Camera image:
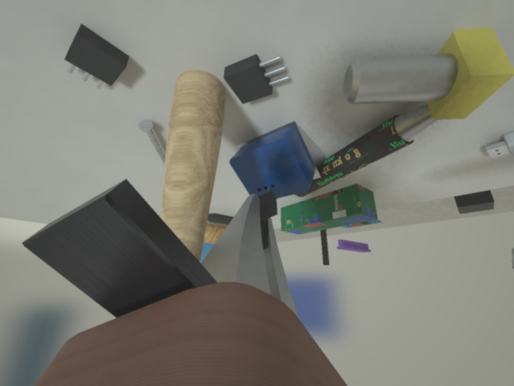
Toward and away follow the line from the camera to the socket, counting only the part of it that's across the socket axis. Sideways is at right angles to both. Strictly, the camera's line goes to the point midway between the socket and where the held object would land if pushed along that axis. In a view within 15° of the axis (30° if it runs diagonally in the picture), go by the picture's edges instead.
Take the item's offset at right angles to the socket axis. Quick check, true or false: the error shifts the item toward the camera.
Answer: False

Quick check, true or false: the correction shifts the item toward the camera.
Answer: True

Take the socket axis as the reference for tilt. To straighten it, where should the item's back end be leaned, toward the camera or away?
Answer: It should be leaned away from the camera.

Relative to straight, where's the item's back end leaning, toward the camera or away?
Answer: It's leaning toward the camera.

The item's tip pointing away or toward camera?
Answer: away

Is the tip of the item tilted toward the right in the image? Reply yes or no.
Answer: no

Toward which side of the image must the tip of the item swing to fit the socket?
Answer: Right

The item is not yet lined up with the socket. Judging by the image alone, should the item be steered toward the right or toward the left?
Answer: Toward the right

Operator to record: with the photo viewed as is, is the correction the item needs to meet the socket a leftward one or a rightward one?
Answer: Rightward

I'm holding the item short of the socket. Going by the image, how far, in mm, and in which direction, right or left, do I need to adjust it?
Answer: 1 mm, right
